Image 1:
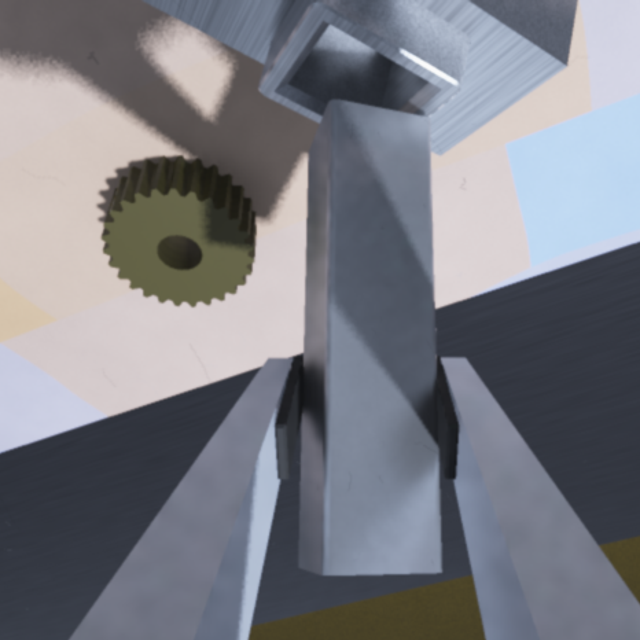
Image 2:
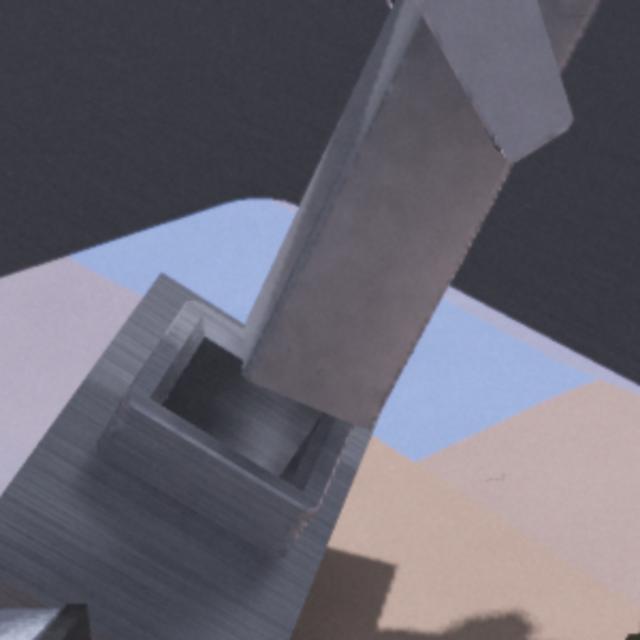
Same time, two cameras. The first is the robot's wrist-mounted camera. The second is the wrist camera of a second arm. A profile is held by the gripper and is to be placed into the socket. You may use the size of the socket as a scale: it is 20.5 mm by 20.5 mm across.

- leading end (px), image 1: (366, 138)
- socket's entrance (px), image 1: (354, 90)
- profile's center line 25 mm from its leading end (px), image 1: (366, 255)
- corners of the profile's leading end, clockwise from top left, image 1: (330, 97), (432, 118), (396, 171), (306, 156)
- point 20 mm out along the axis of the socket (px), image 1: (331, 184)
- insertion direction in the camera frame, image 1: [0.20, -0.95, 0.22]
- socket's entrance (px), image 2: (251, 400)
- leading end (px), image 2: (307, 374)
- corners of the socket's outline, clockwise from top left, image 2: (209, 327), (329, 402), (295, 478), (165, 398)
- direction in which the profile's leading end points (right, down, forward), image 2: [-0.48, 0.74, 0.47]
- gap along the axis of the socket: 4.7 mm
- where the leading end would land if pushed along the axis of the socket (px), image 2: (293, 396)
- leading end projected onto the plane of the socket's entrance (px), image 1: (371, 118)
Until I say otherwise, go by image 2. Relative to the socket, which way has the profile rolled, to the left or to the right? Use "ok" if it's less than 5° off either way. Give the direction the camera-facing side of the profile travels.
right
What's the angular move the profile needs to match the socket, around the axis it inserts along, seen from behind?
11 degrees clockwise
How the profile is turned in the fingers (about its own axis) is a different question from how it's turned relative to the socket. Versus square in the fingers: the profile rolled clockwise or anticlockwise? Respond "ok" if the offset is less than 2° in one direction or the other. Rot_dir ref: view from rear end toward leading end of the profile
clockwise
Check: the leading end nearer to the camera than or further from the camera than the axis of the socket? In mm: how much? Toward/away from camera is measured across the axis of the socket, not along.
further, 6.8 mm
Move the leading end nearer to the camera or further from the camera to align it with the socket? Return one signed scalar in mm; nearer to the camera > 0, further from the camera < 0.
6.8
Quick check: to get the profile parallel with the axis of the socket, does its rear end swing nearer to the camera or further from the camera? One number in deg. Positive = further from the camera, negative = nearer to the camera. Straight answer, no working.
-10
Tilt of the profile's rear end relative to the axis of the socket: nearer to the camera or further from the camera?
further
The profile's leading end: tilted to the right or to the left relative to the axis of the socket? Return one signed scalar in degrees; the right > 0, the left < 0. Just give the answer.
6
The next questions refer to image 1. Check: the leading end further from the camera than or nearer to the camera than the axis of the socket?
further
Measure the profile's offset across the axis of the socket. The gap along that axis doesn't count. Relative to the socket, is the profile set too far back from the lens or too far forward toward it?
Too far back from the lens, 6.9 mm.
